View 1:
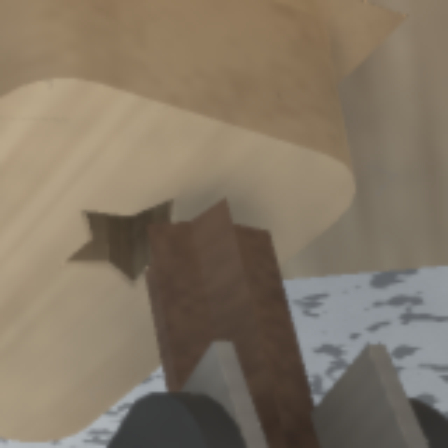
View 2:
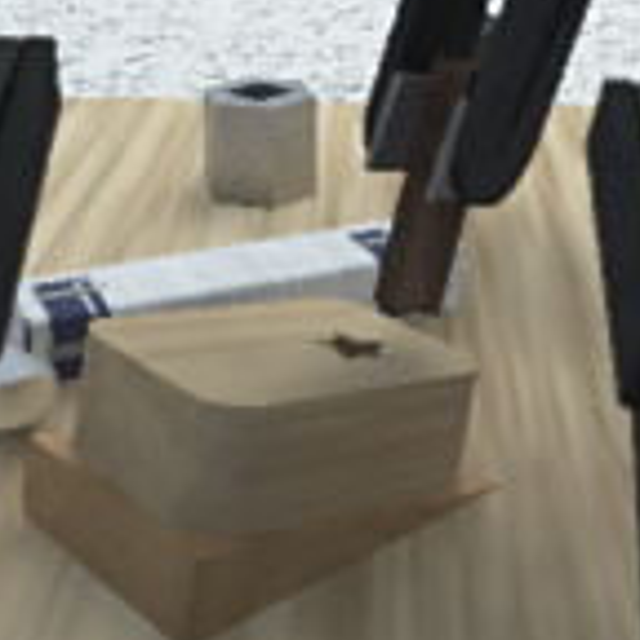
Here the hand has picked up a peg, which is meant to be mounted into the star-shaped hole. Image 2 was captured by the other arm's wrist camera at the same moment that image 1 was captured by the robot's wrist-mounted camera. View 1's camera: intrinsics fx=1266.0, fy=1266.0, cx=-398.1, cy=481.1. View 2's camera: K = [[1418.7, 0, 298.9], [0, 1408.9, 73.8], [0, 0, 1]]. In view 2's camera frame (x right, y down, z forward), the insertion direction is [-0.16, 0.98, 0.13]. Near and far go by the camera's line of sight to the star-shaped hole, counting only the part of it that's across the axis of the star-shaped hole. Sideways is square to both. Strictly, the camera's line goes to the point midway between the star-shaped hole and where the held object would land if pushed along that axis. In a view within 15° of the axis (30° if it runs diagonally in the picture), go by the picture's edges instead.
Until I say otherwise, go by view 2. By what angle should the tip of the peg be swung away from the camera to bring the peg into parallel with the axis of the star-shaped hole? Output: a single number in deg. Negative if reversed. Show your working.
If it were straight, the peg would be seen about 74° from end-on
It's seen about 74° from end-on
Its rear end leans 74 - 74 = 0°
Answer: 0
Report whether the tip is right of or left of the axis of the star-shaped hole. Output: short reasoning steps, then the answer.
Tip at (404, 306), star-shaped hole at (354, 346)
Gap along the axis ≈ 6.2 mm
Pushed straight in, it lands at (397, 342)
Its miss has a component of 41.7 px right
Scale that way ≈ 6.31 px/mm
Offset = 41.7 / 6.31 = 6.6 mm
Answer: Right
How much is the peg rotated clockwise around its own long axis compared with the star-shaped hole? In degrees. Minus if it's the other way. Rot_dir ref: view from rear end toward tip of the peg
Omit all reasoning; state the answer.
-14
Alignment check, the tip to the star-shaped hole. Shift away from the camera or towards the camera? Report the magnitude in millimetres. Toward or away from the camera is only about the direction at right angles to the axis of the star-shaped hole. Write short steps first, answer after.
View 2: tip at (404, 306), star-shaped hole at (354, 346)
View 1: tip at (200, 241), star-shaped hole at (131, 243)
Let g be the gap along the axis, d the offset away from view 2's camera, and s the offset to the right in view 2
s ≈ 6.6 mm
In view 2 it looks 7.7 mm out along the axis: 0.95 g + 0.3 d = 7.7
In view 1 it looks 0.6 mm out along the axis: 0.77 g - 0.63 d - 0.08 s = 0.6
Solving: g = 6.3 mm, d = 5.9 mm
Answer: 5.9 mm towards
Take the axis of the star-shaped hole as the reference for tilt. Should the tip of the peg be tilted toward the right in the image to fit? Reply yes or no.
yes
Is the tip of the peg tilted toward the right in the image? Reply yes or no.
no
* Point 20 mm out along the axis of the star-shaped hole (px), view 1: (143, 409)
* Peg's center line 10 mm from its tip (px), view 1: (219, 326)
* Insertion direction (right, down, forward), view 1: [0.14, -0.87, 0.48]
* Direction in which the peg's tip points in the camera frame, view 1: [0.07, -0.86, 0.51]
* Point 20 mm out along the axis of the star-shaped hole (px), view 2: (375, 224)
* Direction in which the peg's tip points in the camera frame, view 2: [-0.24, 0.96, 0.14]
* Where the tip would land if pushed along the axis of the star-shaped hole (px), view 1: (194, 190)
